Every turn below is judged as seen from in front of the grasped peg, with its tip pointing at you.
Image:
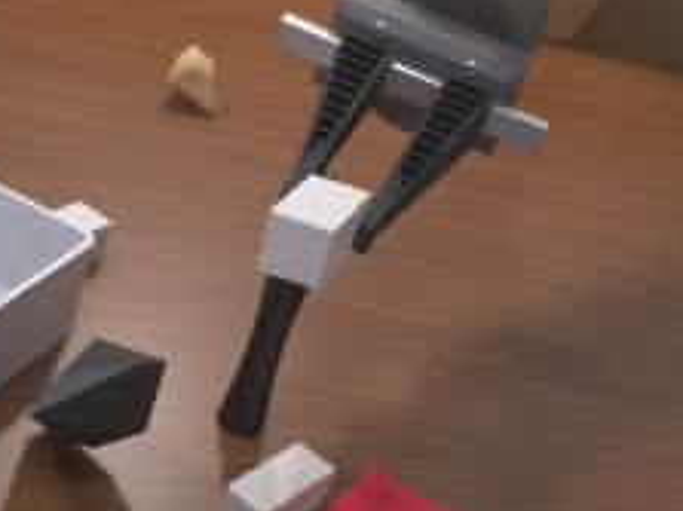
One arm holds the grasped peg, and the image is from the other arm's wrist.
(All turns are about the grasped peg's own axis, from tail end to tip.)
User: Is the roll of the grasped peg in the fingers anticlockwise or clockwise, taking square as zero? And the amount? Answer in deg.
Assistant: 6° anticlockwise
